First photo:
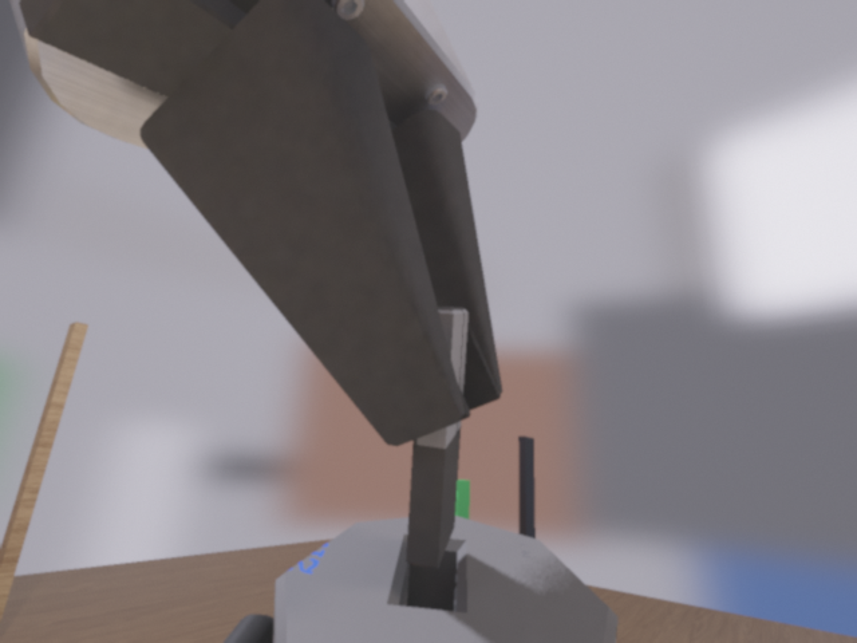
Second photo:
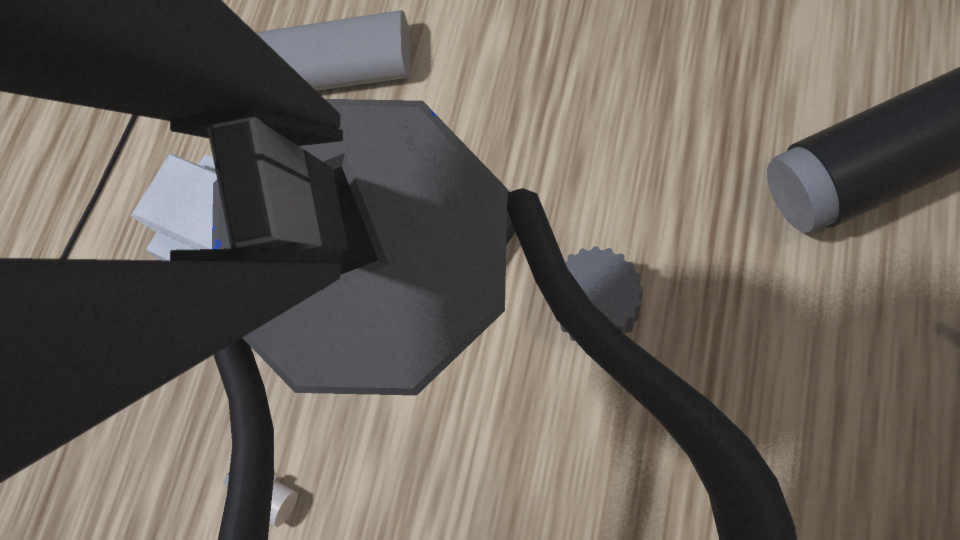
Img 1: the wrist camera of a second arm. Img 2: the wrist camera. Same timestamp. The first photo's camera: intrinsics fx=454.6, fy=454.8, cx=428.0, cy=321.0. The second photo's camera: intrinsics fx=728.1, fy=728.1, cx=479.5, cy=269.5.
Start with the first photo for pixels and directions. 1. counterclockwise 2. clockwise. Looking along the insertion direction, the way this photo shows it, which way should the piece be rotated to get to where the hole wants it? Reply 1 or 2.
1
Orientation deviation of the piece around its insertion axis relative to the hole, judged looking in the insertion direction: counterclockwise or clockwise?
clockwise
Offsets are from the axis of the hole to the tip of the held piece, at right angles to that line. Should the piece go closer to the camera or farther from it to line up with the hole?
Closer
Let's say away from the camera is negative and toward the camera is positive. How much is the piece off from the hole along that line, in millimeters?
-1.8 mm
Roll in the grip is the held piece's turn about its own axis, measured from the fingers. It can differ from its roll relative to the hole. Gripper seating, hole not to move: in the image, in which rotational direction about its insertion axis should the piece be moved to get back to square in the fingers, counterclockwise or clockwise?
Clockwise
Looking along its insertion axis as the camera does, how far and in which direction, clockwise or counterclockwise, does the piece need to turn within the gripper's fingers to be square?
It needs to turn 11° clockwise in the fingers.
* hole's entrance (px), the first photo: (431, 568)
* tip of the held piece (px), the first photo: (431, 547)
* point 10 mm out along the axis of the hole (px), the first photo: (434, 516)
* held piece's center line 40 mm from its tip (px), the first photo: (444, 340)
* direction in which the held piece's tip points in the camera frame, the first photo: [-0.06, 1.00, 0.05]
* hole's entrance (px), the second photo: (333, 222)
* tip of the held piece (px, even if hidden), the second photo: (325, 212)
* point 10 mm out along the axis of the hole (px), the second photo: (321, 218)
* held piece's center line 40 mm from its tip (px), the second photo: (256, 187)
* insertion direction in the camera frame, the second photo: [0.01, 0.00, 1.00]
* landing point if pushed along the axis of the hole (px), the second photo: (329, 213)
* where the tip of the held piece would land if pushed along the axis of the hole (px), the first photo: (430, 562)
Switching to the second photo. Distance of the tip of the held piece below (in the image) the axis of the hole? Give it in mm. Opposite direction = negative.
-1.6
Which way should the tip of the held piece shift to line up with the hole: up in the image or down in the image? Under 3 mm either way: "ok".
ok
